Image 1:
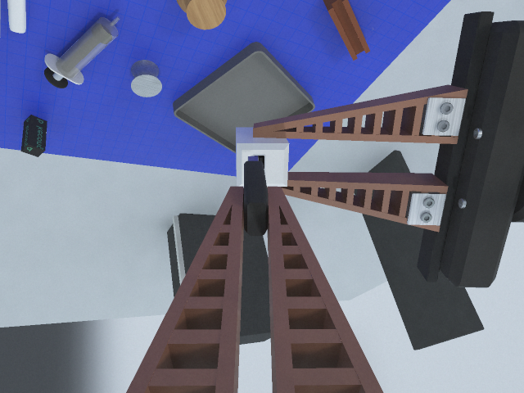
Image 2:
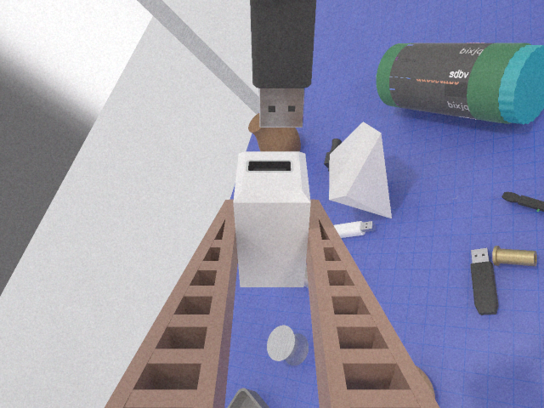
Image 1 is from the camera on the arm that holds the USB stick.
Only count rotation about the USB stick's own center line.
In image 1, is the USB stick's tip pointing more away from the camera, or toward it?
away

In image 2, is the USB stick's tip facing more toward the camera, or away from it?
away
